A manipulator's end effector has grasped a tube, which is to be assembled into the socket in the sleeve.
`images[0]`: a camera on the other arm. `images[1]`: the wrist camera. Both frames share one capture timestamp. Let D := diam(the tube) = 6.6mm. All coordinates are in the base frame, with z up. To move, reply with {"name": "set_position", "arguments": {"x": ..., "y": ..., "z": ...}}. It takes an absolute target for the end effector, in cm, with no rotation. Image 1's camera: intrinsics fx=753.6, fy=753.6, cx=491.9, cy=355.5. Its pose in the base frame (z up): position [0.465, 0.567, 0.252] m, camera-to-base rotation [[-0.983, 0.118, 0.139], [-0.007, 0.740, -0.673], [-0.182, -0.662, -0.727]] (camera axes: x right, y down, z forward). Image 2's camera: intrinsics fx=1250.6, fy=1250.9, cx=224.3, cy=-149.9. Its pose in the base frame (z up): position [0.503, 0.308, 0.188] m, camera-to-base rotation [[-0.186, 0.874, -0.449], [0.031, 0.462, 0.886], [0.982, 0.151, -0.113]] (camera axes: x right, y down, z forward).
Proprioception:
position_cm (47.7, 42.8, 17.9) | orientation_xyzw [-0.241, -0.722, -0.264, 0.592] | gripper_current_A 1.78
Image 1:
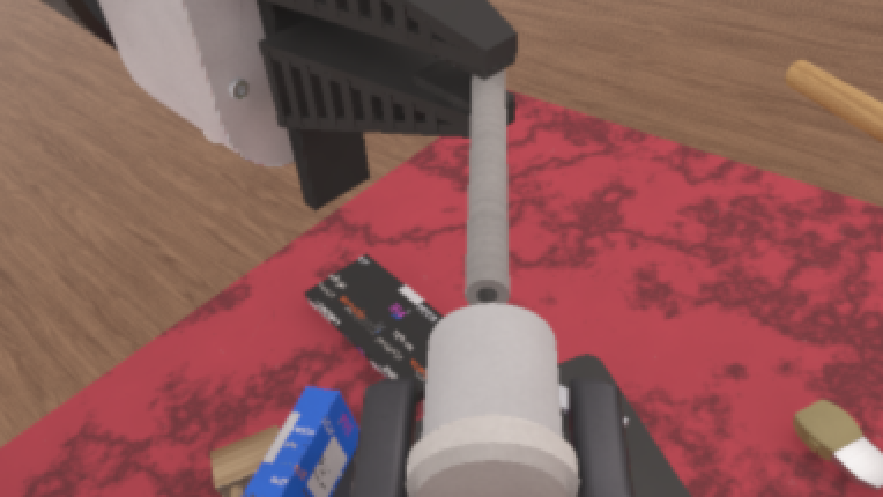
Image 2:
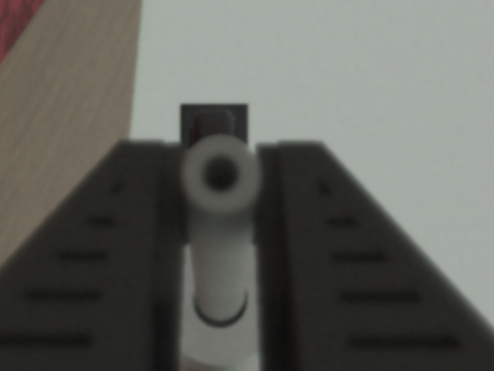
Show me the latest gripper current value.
1.78 A
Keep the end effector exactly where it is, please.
{"name": "set_position", "arguments": {"x": 47.7, "y": 42.8, "z": 17.9}}
